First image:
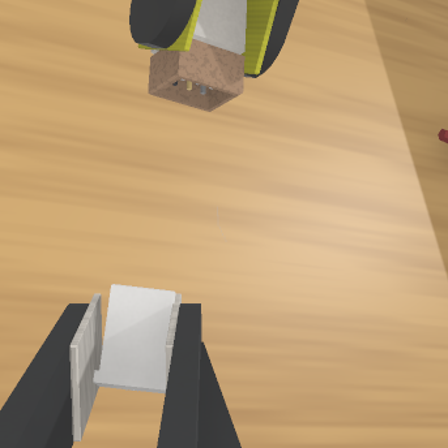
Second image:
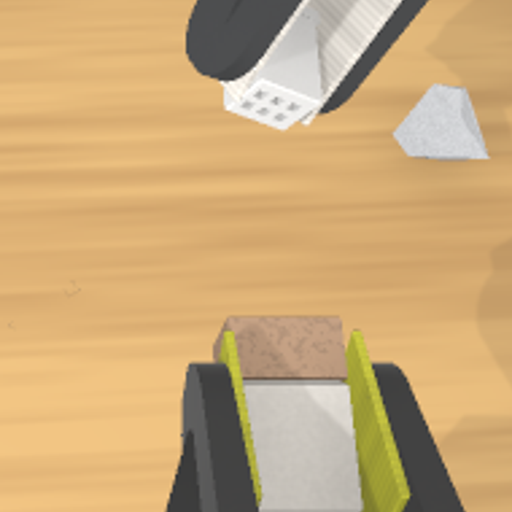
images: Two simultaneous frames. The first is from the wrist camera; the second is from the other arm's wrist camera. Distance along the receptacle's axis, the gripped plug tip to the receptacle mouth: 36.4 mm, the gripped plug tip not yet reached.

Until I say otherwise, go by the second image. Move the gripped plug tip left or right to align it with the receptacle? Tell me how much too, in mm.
left, 3 mm
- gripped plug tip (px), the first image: (143, 291)
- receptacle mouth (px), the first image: (195, 94)
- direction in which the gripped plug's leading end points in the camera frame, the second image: [-0.04, 0.92, -0.40]
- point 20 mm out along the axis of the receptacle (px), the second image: (261, 187)
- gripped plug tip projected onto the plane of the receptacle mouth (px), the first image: (157, 100)
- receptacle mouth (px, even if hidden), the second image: (273, 329)
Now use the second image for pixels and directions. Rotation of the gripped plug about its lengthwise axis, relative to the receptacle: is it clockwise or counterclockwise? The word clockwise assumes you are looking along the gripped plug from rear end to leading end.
counterclockwise
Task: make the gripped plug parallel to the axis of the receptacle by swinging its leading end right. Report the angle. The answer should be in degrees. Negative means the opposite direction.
1.4
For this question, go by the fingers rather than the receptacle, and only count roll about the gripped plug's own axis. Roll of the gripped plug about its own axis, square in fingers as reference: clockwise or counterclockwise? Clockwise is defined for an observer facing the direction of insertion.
clockwise
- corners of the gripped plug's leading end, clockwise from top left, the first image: (111, 283), (175, 291), (173, 299), (112, 292)
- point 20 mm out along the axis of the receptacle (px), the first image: (189, 198)
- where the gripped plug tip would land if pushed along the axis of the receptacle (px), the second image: (295, 346)
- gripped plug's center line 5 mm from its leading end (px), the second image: (271, 79)
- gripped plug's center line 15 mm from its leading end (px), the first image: (132, 377)
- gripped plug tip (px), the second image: (273, 107)
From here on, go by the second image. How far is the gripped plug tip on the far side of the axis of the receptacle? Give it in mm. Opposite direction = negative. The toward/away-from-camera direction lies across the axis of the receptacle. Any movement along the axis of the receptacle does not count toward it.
7
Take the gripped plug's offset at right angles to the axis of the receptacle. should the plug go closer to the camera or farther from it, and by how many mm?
closer to the camera, 7 mm
